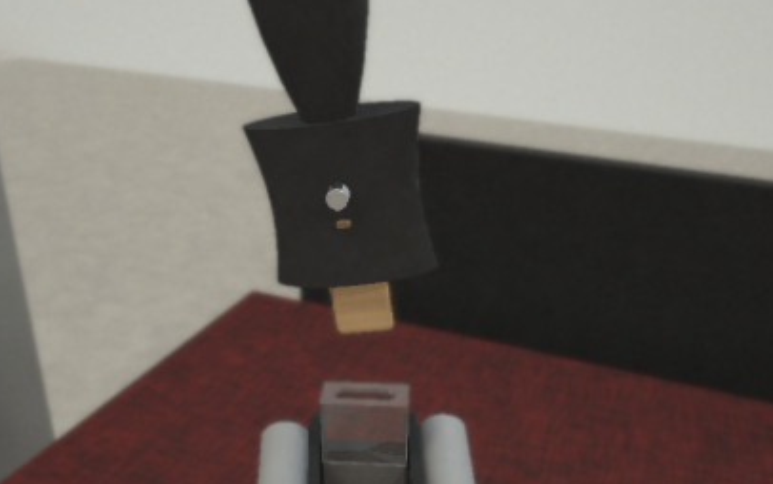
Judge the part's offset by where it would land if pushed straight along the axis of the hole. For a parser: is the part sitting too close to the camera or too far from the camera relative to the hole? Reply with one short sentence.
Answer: It is too far from the camera.

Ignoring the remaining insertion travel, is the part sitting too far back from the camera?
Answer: Yes.

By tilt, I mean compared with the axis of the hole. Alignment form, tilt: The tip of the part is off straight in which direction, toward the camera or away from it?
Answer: The tip is off straight by 3° away from the camera.

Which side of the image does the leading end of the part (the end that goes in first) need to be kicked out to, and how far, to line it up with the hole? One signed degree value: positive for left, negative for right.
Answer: 8°

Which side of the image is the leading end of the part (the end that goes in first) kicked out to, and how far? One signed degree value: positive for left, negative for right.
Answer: -8°
